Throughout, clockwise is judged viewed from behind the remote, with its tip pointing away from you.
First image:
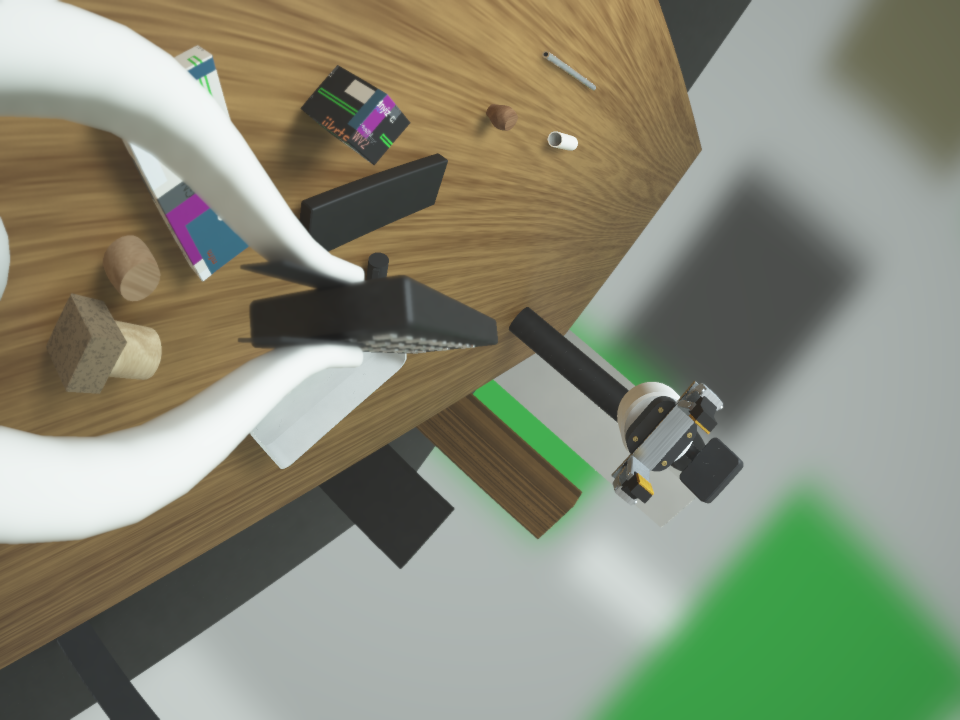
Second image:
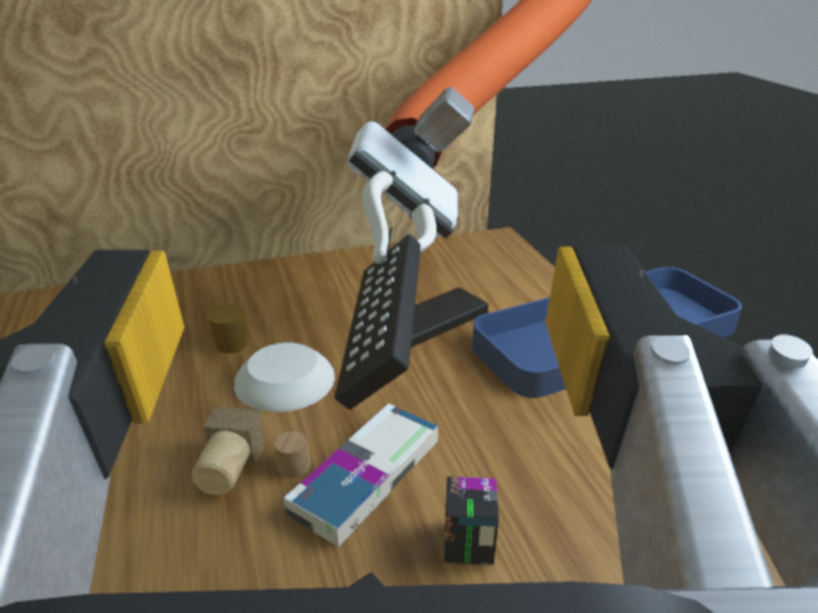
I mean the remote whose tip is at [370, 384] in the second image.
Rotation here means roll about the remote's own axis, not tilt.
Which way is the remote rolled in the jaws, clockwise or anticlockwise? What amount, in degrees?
5.6 degrees anticlockwise

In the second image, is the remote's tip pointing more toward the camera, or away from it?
toward

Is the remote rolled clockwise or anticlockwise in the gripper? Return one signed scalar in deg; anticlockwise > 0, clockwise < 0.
5.6
